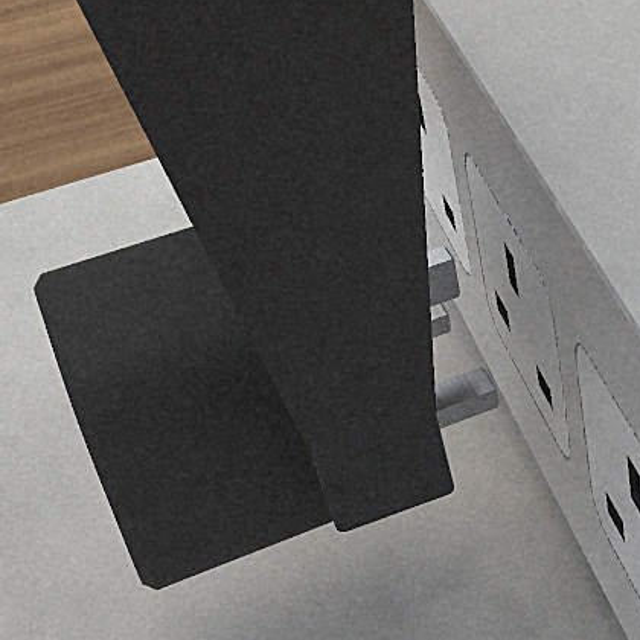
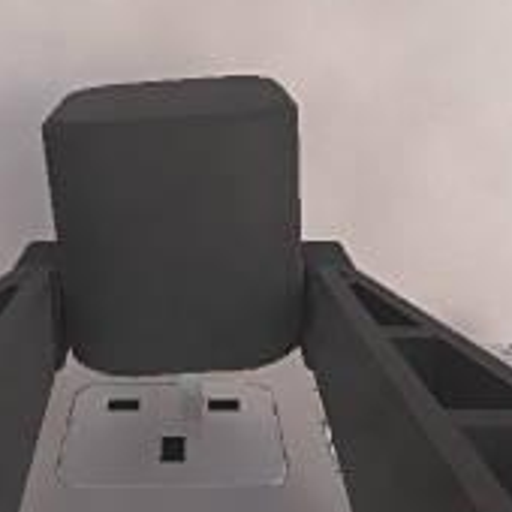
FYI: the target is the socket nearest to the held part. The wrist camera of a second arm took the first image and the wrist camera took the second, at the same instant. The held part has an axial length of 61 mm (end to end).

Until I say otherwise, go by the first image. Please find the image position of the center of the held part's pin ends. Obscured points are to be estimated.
(460, 305)
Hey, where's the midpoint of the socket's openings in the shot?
(516, 305)
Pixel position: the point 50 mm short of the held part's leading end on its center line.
(159, 411)
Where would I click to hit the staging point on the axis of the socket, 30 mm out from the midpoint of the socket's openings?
(339, 358)
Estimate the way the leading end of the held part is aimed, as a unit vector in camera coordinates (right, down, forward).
[0.88, -0.32, 0.35]
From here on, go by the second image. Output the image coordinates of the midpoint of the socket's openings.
(173, 429)
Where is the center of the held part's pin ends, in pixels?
(192, 393)
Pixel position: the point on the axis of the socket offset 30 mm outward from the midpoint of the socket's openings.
(171, 297)
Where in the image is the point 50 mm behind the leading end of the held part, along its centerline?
(174, 155)
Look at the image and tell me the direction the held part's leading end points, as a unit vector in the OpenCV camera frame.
[0.07, 0.93, 0.35]
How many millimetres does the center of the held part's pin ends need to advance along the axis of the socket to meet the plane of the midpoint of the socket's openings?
9 mm
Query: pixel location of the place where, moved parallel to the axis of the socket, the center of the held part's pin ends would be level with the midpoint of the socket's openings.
(192, 428)
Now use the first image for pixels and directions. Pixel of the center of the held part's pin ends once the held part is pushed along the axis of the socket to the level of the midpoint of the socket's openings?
(508, 291)
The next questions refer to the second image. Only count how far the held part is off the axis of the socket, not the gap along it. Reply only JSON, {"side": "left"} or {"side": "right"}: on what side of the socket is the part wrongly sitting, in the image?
{"side": "right"}
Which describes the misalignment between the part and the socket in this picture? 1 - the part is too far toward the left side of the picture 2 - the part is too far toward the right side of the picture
2
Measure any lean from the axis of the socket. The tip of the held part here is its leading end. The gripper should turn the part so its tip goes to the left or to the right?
So the tip goes to the left.
